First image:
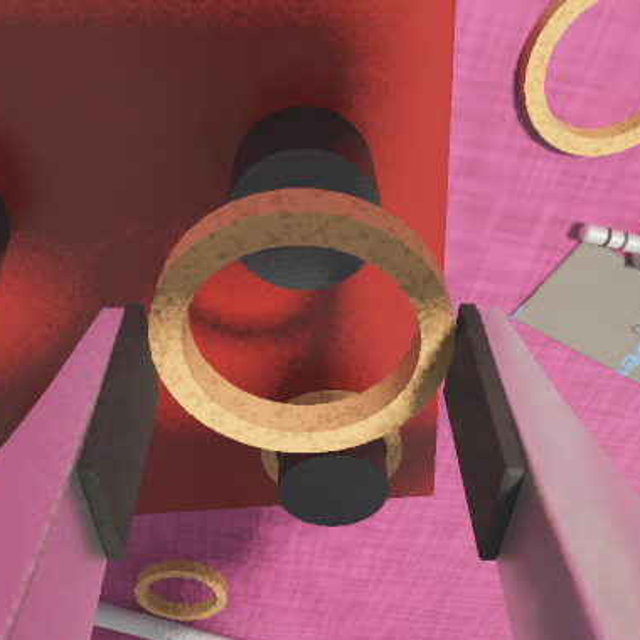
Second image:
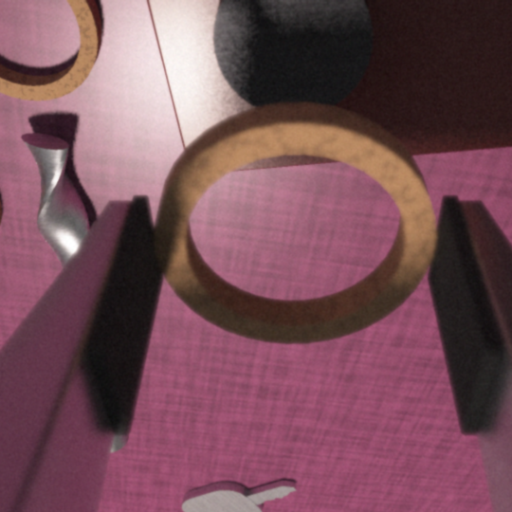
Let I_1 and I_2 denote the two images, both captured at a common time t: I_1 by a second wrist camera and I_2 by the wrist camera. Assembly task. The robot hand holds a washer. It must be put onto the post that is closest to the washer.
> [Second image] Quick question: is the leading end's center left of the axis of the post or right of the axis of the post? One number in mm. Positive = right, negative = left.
+0.3

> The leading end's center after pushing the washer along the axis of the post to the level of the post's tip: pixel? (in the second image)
[295, 90]

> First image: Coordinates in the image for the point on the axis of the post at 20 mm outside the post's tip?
[304, 308]

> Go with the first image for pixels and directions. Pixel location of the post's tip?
[303, 224]

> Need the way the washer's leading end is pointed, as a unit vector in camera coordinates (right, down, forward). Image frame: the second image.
[-0.02, -0.68, 0.73]

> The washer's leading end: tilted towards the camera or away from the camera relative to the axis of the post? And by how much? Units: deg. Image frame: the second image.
0°

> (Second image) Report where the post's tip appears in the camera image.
[293, 44]

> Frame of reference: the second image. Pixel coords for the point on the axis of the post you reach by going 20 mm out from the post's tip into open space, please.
[292, 115]

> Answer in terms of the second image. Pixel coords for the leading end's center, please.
[294, 224]

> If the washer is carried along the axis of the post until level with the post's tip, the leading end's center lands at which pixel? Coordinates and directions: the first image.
[302, 179]

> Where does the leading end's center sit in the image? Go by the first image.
[302, 322]

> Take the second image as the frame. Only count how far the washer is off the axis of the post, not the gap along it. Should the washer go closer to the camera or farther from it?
Closer

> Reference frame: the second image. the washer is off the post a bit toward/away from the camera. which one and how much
away, 6.8 mm

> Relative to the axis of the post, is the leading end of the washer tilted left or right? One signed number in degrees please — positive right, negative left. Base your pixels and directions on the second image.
-1
